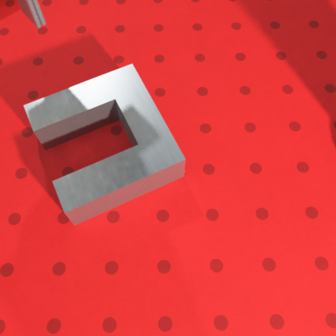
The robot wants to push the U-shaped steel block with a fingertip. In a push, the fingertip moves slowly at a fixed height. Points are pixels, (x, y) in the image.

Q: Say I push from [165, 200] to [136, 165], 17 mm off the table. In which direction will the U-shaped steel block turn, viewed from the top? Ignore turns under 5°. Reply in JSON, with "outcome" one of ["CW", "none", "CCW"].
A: {"outcome": "none"}
